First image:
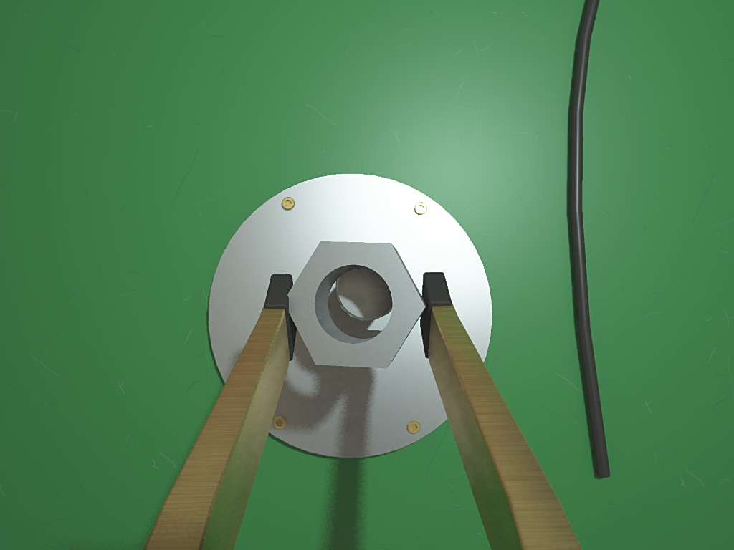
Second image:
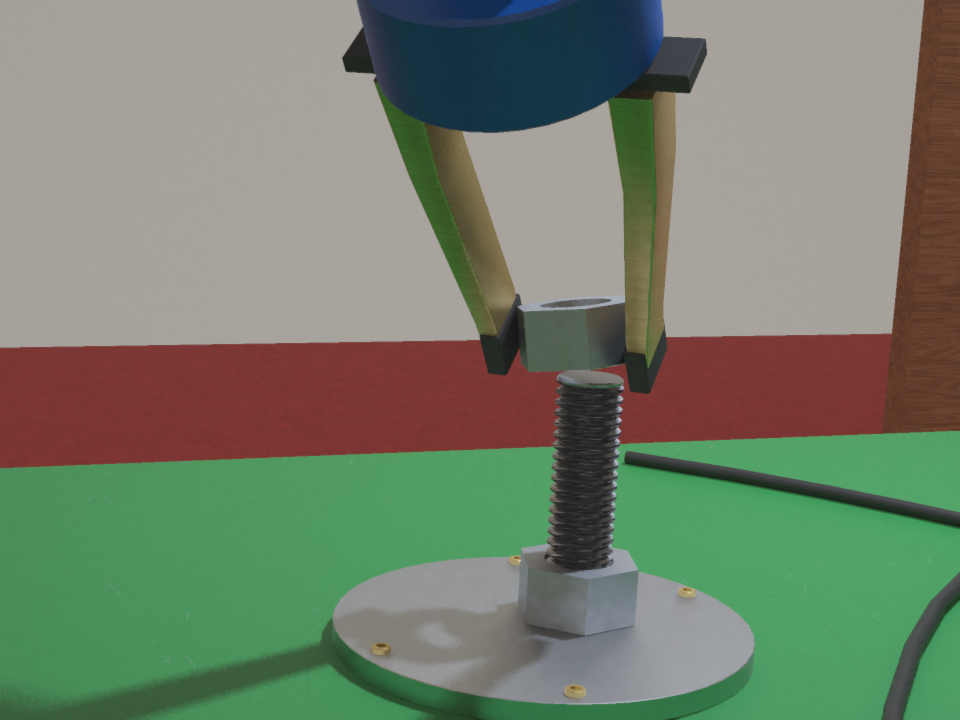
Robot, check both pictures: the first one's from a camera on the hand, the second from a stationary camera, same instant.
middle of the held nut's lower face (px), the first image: x=362, y=303
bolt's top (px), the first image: x=368, y=287
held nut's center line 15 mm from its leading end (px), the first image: x=355, y=303
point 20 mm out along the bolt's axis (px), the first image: x=369, y=287
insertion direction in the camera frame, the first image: [-0.02, 0.04, 1.00]
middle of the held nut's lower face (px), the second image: x=580, y=362
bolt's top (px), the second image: x=590, y=376
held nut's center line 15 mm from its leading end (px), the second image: x=576, y=318
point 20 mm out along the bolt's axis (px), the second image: x=594, y=319
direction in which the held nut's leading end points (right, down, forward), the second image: [0.09, 0.99, 0.12]
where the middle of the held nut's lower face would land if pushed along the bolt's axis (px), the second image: x=579, y=378
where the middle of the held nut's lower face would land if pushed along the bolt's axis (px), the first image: x=362, y=303
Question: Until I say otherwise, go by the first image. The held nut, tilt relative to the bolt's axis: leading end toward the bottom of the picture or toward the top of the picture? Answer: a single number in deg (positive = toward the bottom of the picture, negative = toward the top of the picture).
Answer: 0
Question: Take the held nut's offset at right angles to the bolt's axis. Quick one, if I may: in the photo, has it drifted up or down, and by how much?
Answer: Down, 5 mm
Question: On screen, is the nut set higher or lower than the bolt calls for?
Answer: lower
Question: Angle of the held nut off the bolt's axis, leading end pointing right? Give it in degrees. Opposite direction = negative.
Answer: 9
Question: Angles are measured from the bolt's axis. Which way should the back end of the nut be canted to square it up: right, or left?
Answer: It should be canted right.
